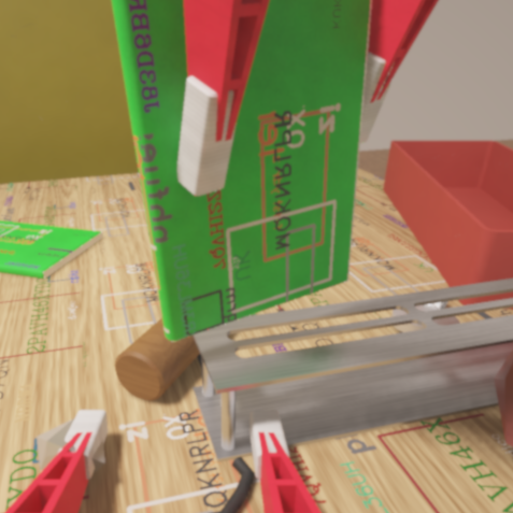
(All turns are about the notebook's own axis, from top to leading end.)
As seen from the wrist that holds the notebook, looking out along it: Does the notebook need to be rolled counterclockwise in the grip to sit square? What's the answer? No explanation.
Yes
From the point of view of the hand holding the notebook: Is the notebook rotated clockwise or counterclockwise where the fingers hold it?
Clockwise
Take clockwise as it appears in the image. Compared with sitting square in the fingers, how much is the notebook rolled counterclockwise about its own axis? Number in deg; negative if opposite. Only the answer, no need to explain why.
-12
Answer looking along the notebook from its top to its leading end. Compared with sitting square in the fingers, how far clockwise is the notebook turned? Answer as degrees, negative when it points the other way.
12
